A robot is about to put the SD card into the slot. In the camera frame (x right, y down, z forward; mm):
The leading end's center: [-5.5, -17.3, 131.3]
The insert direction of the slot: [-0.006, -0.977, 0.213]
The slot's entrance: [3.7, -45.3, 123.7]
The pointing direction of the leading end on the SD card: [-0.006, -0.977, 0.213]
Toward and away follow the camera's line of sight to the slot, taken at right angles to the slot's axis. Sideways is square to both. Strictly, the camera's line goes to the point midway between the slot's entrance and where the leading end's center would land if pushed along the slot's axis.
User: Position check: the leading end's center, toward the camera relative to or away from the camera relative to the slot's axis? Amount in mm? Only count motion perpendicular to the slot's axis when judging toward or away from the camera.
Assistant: away, 13.4 mm

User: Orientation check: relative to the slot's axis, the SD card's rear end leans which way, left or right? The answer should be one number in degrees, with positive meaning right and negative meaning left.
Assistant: 0

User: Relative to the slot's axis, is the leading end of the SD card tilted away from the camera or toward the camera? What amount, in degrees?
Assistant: 0°

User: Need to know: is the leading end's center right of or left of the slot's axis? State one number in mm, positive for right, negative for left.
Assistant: -9.3
